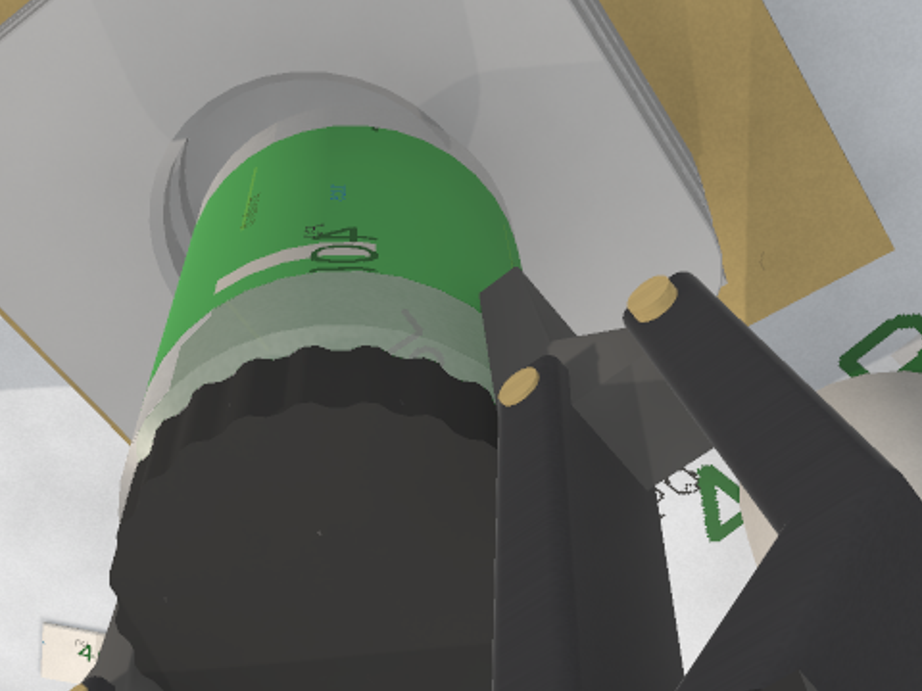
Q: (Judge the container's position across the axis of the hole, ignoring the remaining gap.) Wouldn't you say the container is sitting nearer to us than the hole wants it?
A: Yes
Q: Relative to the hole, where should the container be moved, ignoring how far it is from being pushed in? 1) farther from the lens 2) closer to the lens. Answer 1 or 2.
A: 1
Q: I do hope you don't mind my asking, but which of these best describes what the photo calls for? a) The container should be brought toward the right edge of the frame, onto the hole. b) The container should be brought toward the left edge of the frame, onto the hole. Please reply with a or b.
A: b
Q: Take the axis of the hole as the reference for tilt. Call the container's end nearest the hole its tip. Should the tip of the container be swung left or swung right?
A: It should be swung right.
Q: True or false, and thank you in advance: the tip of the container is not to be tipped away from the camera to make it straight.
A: True
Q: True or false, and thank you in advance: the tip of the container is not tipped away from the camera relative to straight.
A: False
